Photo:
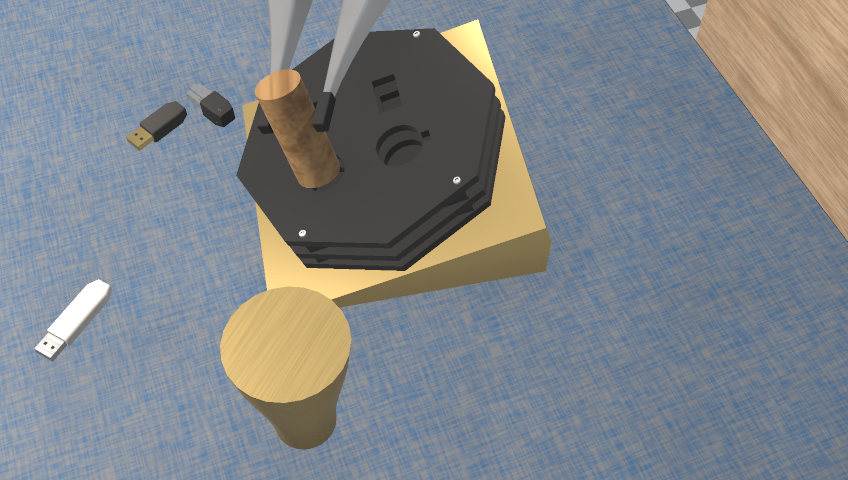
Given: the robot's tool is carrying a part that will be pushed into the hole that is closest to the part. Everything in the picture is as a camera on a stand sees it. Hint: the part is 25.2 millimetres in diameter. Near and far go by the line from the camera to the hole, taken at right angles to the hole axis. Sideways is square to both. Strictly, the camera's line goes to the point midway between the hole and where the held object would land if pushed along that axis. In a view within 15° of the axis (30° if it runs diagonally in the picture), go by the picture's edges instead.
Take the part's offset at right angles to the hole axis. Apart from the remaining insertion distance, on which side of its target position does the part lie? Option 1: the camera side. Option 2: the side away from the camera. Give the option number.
1
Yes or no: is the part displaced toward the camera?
Yes
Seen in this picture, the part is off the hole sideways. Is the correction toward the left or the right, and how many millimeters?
Toward the right, 2.4 mm
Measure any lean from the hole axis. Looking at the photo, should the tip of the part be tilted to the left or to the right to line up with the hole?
To the right.
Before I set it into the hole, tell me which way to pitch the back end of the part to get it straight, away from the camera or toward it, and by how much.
Toward the camera by 13°
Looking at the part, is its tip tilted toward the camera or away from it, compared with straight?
toward
